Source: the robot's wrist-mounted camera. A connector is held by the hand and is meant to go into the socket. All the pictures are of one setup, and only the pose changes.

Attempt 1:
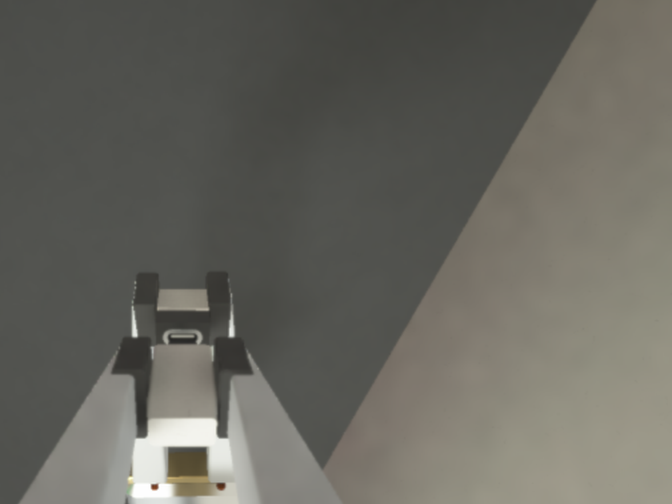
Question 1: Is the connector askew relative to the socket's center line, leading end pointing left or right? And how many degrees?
0°

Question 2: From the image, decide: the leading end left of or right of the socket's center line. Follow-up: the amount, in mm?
0.0 mm

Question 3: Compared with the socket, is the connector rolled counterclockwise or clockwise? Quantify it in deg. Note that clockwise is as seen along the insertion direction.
0°

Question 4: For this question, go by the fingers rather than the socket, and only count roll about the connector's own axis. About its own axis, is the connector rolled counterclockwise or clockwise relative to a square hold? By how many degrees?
0°

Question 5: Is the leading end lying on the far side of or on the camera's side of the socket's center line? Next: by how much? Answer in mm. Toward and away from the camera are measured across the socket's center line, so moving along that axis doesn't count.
0.0 mm
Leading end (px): [182, 343]
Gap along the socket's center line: 3.3 mm

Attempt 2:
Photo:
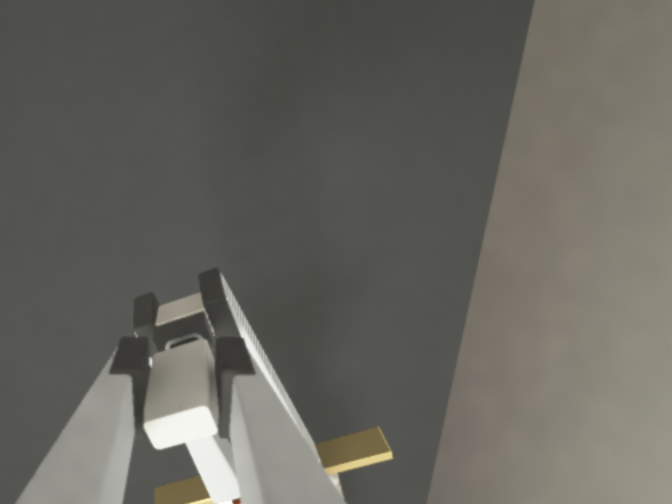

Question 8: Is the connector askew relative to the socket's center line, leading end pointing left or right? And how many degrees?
0°

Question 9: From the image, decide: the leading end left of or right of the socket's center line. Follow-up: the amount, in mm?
0.0 mm

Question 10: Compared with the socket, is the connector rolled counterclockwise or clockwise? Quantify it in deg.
0°

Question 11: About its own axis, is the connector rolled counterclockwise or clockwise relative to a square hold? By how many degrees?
Counterclockwise, 21°

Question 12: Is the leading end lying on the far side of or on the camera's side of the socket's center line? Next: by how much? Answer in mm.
0.0 mm
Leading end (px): [184, 345]
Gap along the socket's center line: 0.5 mm

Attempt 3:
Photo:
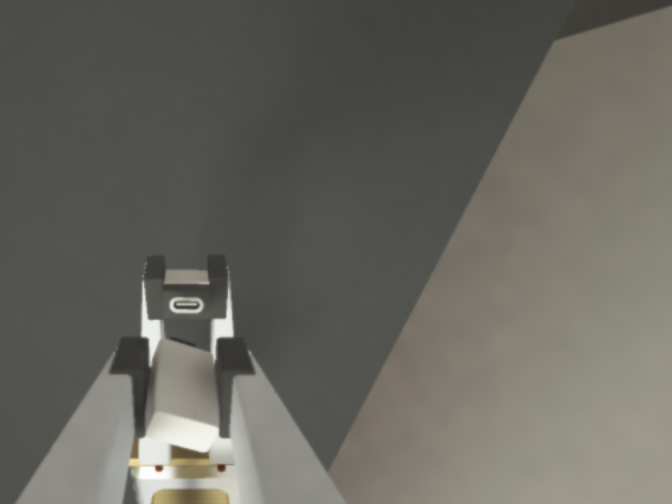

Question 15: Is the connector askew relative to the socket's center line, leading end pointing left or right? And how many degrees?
0°

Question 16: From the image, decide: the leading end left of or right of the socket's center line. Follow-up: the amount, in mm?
Left, 1.0 mm

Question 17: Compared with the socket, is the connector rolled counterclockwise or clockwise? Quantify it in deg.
Clockwise, 20°

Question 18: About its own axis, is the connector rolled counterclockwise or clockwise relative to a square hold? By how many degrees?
Clockwise, 20°

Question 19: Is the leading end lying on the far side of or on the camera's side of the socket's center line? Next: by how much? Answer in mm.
Far side, 1.7 mm
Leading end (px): [182, 343]
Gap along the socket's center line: 25.0 mm

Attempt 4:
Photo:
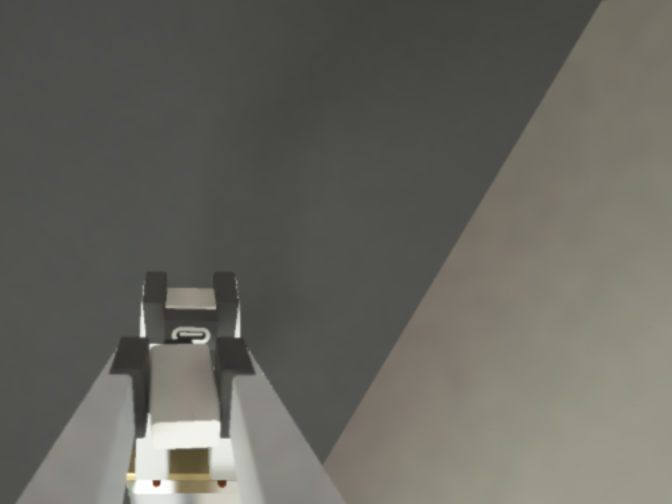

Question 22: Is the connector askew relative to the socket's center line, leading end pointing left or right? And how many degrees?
Left, 3°

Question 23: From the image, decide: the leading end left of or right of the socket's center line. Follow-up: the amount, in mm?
Left, 3.7 mm

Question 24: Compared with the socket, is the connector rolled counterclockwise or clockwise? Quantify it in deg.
Counterclockwise, 1°

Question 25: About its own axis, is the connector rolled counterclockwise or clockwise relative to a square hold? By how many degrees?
0°

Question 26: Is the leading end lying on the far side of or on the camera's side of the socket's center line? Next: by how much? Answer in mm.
Camera's side, 1.3 mm
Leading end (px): [178, 342]
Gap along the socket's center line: 6.0 mm

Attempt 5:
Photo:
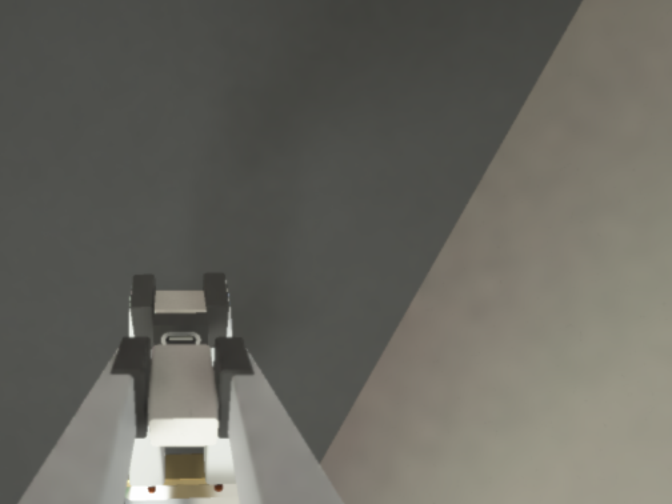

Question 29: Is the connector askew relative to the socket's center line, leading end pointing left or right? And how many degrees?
0°

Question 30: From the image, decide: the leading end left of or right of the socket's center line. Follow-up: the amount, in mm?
0.0 mm

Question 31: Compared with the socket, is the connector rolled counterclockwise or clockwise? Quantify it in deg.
0°

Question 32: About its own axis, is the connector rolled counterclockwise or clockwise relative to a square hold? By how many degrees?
0°

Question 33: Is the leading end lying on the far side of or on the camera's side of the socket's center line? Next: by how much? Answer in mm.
0.0 mm
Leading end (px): [181, 343]
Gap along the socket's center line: 1.8 mm

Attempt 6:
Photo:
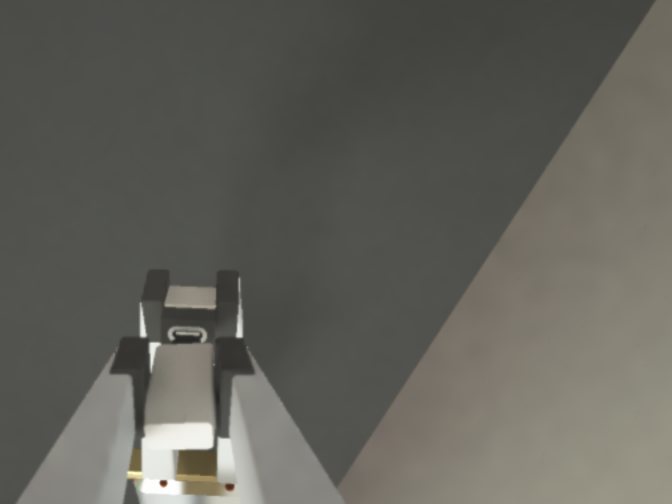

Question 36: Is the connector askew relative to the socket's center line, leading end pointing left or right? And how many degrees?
Left, 2°

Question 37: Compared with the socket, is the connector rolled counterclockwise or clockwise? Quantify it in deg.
Counterclockwise, 5°

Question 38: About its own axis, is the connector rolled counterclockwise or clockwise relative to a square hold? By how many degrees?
Counterclockwise, 5°

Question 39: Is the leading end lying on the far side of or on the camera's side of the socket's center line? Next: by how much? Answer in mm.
Camera's side, 0.1 mm
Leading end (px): [186, 341]
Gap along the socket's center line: 3.9 mm

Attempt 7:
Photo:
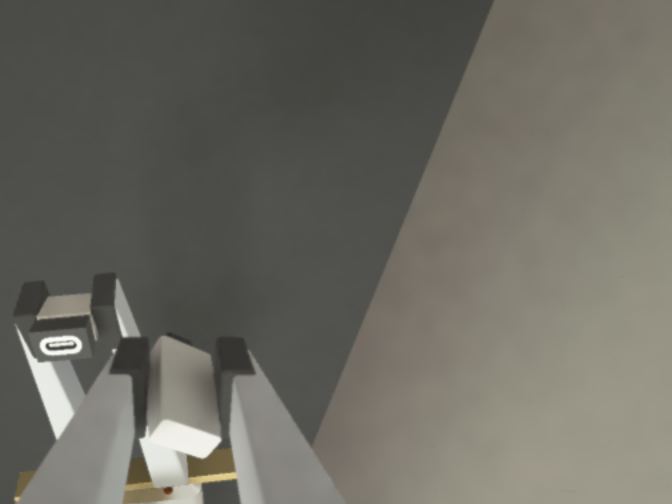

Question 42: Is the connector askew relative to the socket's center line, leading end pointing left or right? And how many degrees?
Left, 1°

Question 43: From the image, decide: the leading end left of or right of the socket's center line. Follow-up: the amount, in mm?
Right, 31.6 mm

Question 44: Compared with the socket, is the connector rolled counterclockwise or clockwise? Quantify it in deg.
Clockwise, 33°

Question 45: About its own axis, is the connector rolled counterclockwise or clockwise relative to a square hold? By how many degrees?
Clockwise, 29°

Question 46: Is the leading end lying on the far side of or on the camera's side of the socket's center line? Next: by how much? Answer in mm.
Camera's side, 7.8 mm
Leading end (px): [179, 339]
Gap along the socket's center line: 0.4 mm

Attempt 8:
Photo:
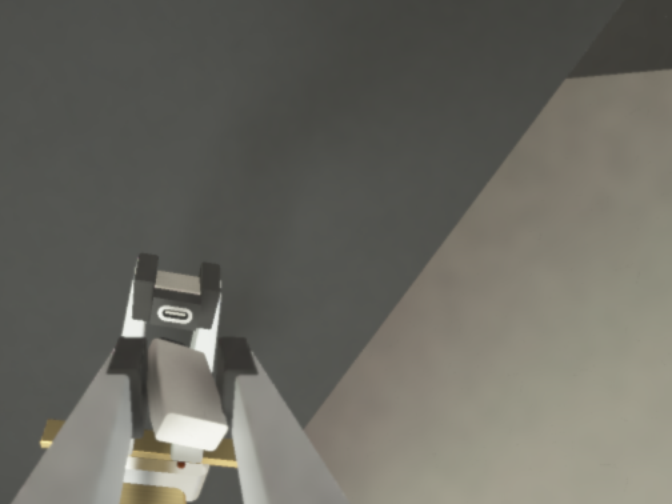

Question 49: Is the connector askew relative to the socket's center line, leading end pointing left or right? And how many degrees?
Left, 8°

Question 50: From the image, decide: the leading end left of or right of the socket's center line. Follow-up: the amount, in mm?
Left, 0.8 mm

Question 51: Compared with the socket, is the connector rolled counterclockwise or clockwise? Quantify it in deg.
Clockwise, 14°

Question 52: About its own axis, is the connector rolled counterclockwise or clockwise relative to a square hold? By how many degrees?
Clockwise, 23°

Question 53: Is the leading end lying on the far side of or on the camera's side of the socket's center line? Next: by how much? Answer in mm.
Camera's side, 1.3 mm
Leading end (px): [171, 343]
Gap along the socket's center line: 20.4 mm
